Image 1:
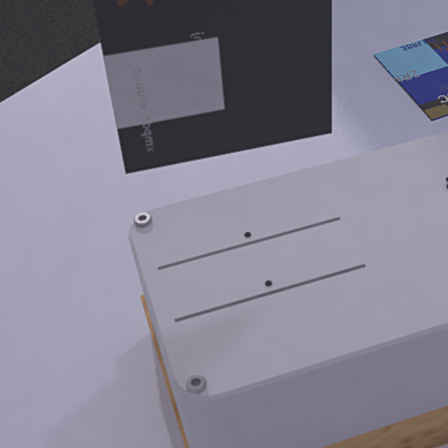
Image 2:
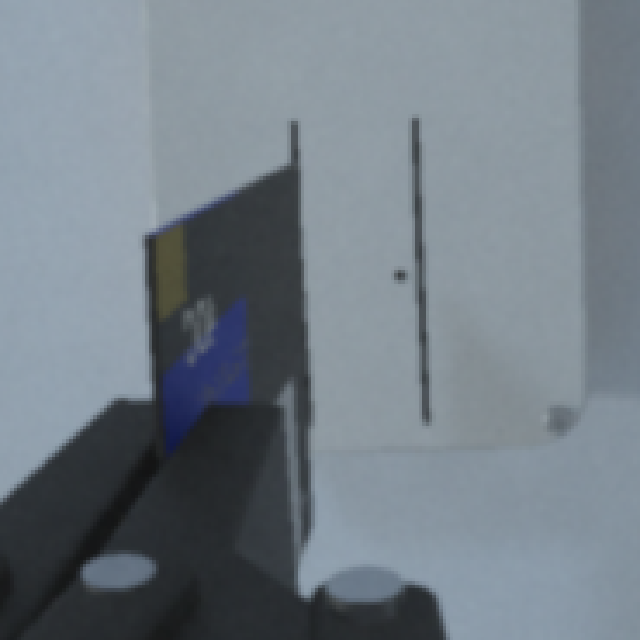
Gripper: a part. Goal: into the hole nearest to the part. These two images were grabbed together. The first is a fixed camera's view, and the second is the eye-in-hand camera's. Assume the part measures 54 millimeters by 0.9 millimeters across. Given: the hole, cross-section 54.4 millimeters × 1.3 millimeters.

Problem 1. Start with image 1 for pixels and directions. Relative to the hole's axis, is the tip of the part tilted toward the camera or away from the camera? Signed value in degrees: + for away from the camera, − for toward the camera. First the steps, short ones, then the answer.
Tip at (231, 152)
30 mm back along its center line: (222, 51)
If it were straight, that would be at (215, 53)
The difference has a component of 1.0 px away from the camera
At about 2.4 px/mm, that's 1.0 / 2.4 = 0.4 mm
Its tail end leans asin(0.4 / 30) = 1° that way, so its tip points toward the camera
Answer: -1
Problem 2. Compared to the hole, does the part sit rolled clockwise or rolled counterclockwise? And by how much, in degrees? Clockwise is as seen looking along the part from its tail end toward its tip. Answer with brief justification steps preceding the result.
Across its tip, its midline runs from (131, 172) to (326, 133)
Matched to the hole, that would run from (131, 173) to (326, 132)
So it's rolled about 1° clockwise
Answer: clockwise, 1°
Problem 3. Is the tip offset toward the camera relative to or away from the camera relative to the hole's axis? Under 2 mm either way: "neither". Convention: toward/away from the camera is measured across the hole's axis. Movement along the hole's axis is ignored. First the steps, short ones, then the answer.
Image 1: tip at (231, 152), hole at (251, 242)
Image 2: tip at (302, 347), hole at (300, 277)
Let g be the gap along the axis, d the offset away from image 1's camera, and s the offset to the right in image 1
s ≈ -1.5 mm
In image 1 it looks 23.5 mm out along the axis: 0.72 g + 0.7 d = 23.5
In image 2 it looks 5.3 mm across the axis (right is positive): -0.92 d - 0.39 s = 5.3
Solving: g = 37.6 mm, d = -5.1 mm
Answer: toward
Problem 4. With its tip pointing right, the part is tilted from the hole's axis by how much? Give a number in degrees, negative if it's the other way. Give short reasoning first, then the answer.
Tip at (231, 152)
30 mm back along its center line: (222, 51)
If it were straight, that would be at (215, 53)
The difference has a component of 6.7 px right
At about 4.3 px/mm, that's 6.7 / 4.3 = 1.6 mm
Its tail end leans asin(1.6 / 30) = 3° that way, so its tip points left
Answer: -3
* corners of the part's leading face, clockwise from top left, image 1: (130, 171), (326, 132), (327, 134), (131, 173)
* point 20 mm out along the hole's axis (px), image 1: (243, 190)
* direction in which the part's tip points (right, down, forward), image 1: [-0.03, 0.71, 0.70]
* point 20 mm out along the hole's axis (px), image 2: (285, 304)
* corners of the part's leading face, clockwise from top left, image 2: (294, 170), (300, 170), (313, 514), (307, 514)
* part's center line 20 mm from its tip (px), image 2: (282, 379)
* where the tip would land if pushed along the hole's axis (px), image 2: (328, 290)
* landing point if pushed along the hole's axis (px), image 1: (247, 256)
